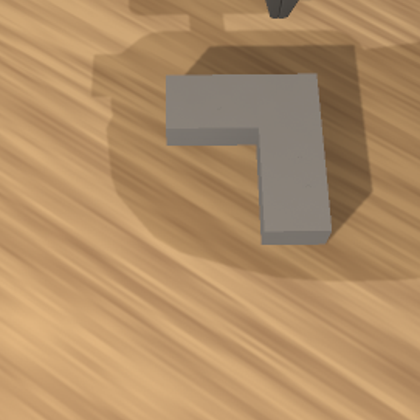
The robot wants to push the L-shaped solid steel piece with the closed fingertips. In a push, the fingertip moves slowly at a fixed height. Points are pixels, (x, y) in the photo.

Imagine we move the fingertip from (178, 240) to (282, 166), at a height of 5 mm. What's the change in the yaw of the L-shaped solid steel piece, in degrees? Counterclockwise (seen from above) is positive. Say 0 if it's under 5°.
23
